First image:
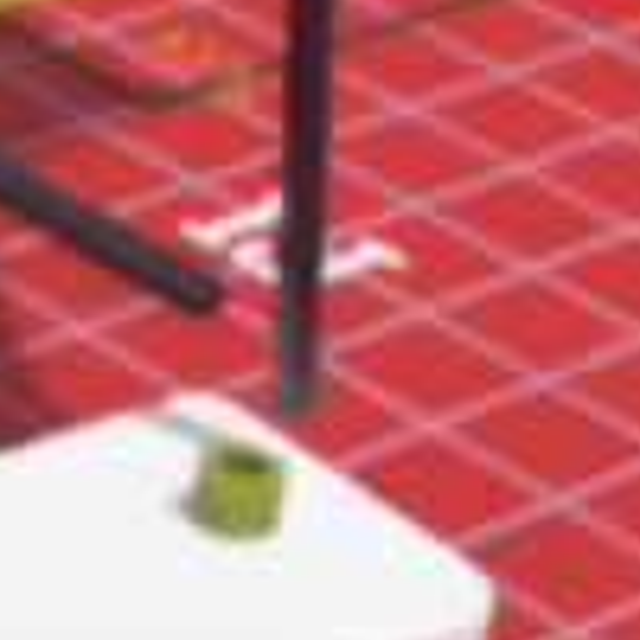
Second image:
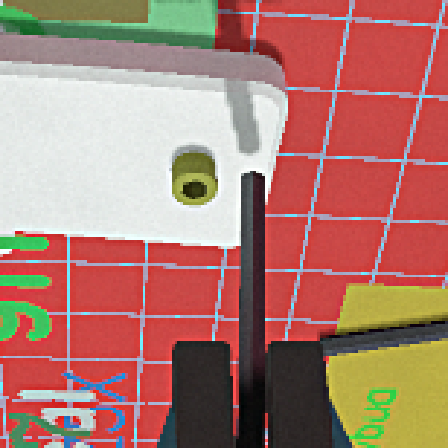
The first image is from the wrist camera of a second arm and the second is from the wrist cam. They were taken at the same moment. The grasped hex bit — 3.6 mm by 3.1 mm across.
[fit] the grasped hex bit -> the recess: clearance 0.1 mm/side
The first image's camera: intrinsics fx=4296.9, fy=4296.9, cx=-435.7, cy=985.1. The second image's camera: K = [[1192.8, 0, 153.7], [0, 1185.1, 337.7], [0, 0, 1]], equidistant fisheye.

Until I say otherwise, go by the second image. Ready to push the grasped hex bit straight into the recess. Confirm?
Not yet. Swing the grasped hex bit's tail end 3 deg right and 6 deg away from the camera, pivoting on its tip. Turn it 7 deg clockwise, as seen from its tail end. Move the grasped hex bit 0.82 cm left and 0.17 cm away from the camera. Then guide it straight in.

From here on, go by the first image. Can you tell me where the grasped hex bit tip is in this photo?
(294, 412)

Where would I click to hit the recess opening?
(242, 465)

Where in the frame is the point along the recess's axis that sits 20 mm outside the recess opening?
(289, 206)

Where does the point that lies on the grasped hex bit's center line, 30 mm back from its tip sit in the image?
(311, 13)

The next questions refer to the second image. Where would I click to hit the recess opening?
(194, 189)

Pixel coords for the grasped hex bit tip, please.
(252, 179)

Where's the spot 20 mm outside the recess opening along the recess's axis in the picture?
(198, 295)

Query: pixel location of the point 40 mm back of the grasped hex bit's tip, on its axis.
(251, 386)

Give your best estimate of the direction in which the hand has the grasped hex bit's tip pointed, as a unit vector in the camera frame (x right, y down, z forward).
[0.07, -0.70, 0.71]

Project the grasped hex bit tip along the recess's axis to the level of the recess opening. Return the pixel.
(252, 177)

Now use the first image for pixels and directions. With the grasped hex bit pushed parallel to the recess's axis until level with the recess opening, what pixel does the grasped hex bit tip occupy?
(293, 416)
